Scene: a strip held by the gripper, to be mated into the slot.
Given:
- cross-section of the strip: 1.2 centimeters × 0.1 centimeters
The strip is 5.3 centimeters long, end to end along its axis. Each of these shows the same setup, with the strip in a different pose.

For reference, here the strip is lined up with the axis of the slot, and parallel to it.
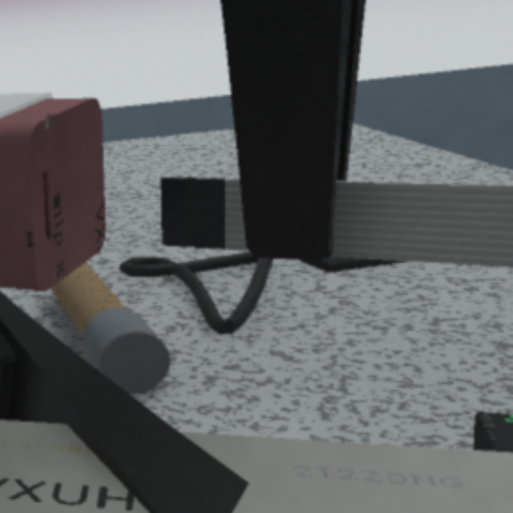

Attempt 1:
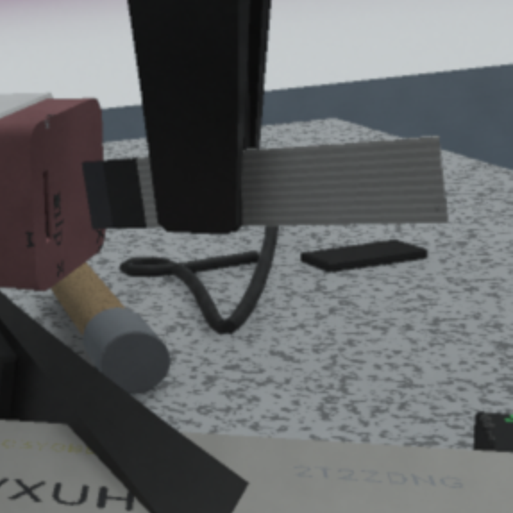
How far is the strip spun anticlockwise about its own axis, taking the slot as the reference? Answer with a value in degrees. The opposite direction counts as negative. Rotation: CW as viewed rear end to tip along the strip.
0
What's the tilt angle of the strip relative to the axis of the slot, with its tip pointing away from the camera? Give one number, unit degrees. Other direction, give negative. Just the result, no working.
12
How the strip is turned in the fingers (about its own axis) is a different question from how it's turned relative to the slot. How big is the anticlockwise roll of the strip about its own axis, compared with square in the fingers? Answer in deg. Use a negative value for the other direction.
-1

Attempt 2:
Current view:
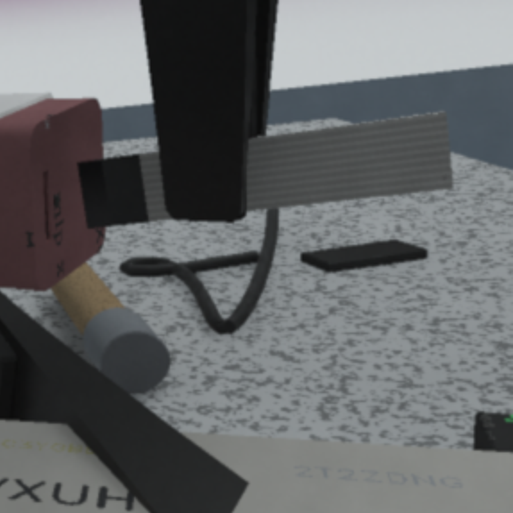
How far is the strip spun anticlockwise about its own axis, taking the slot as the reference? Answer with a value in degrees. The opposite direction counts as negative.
0
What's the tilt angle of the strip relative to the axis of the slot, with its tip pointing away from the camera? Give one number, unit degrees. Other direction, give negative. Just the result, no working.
-13
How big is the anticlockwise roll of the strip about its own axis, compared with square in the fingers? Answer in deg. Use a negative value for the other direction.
1

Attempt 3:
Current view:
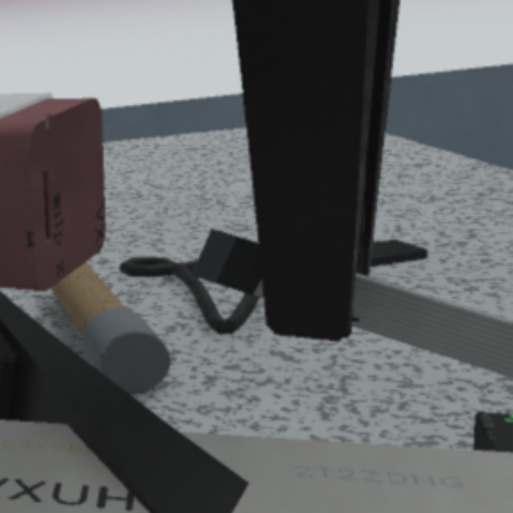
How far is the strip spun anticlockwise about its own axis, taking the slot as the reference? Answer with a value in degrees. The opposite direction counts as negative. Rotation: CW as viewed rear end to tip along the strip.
30
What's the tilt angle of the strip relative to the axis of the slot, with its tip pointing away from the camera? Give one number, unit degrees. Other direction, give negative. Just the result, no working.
-17
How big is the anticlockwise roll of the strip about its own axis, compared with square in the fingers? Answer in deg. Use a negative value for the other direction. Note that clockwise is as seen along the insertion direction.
28

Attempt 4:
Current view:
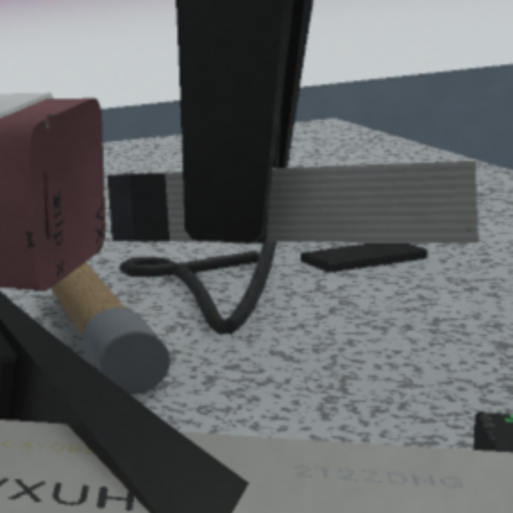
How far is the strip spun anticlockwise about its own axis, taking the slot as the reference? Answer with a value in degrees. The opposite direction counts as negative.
-5
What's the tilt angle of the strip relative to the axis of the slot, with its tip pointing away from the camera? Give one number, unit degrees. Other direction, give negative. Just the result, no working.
4
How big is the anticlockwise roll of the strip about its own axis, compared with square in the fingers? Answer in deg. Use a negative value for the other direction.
8

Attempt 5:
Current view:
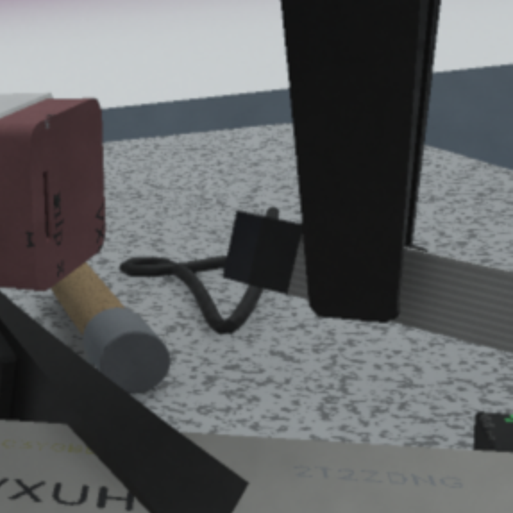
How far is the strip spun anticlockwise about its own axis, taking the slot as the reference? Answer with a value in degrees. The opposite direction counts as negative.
0
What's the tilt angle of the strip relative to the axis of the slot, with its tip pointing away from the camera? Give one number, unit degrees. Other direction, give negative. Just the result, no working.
0
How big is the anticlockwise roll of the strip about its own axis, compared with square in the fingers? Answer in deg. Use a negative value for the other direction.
0

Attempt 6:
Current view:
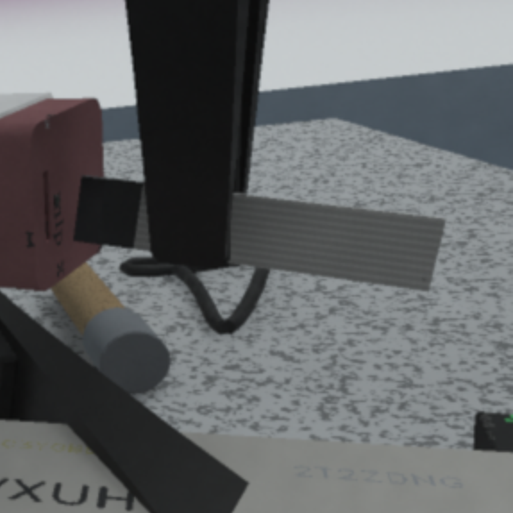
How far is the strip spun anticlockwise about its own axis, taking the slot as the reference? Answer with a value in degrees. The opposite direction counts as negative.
0
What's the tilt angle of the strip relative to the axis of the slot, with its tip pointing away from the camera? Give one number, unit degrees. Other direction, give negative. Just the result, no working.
-15
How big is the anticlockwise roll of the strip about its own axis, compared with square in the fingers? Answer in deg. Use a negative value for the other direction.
-1

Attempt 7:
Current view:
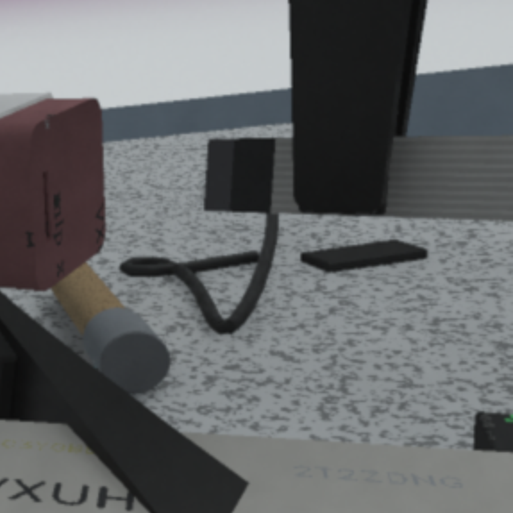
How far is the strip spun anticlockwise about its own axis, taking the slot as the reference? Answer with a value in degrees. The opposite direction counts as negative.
-17
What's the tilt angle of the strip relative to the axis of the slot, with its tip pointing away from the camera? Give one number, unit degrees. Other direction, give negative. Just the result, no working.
3
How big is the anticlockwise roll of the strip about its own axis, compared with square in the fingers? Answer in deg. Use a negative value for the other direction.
0
